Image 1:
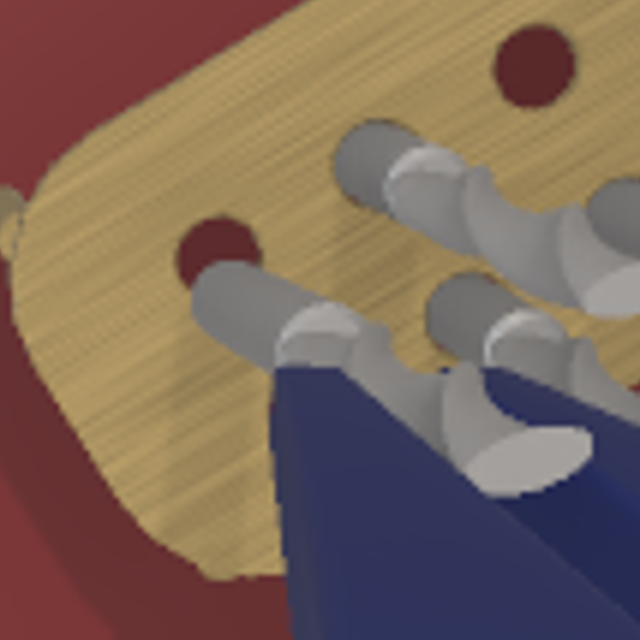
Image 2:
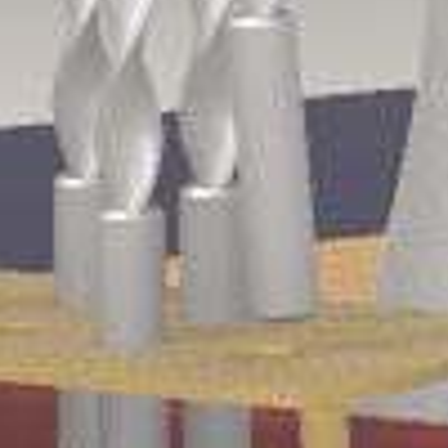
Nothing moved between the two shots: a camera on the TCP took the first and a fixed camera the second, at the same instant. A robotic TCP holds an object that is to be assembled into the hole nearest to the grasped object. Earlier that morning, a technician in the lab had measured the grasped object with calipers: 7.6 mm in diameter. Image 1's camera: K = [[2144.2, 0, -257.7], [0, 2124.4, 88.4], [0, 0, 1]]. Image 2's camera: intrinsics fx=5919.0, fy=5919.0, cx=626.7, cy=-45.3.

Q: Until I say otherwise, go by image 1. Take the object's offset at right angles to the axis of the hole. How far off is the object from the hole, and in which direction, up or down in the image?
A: 2.9 mm down
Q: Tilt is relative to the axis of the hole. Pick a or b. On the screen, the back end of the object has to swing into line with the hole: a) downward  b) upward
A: a
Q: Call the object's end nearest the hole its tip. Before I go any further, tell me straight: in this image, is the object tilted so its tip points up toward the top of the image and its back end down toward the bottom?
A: No
